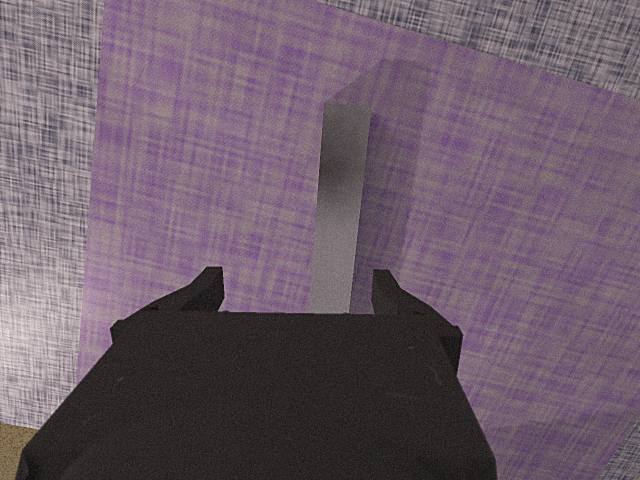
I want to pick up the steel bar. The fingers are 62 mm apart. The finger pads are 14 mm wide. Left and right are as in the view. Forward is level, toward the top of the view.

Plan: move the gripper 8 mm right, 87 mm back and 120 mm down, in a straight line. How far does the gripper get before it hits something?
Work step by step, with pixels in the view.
Path of the gripper's tip: (297, 283) to (319, 316)
Height above the table: 108 mm to -12 mm
After 134 mm, a finger hits the table at (361, 307).
Answer: About 134 mm

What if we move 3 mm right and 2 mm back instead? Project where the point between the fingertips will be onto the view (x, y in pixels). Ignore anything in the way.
(305, 287)

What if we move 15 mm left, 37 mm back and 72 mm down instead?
(281, 286)

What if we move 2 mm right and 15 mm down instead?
(303, 268)
